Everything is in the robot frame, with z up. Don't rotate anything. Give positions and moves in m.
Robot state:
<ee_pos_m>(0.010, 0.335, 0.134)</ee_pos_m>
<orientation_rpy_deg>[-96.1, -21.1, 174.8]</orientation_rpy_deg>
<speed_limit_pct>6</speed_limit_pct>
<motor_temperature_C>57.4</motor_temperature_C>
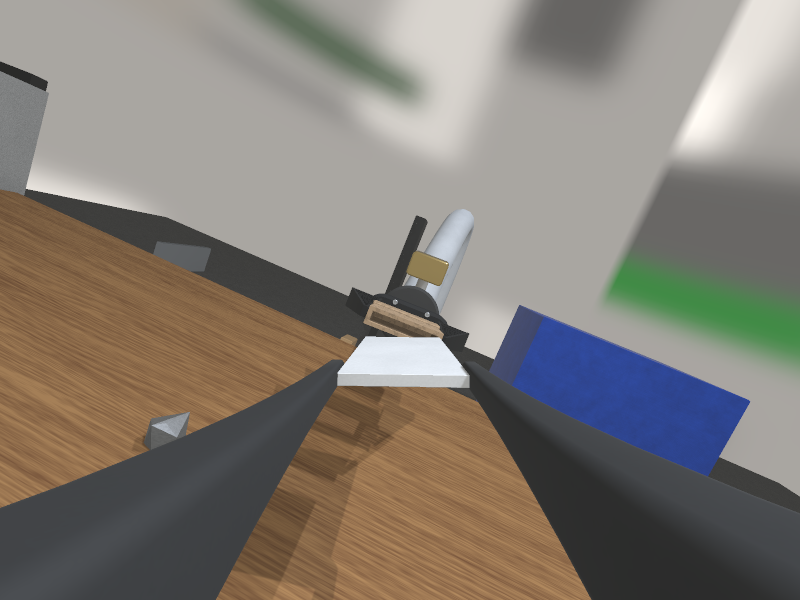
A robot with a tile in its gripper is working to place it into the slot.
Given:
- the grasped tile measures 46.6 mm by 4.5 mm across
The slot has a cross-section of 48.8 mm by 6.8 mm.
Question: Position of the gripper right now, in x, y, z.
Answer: (0.010, 0.335, 0.134)
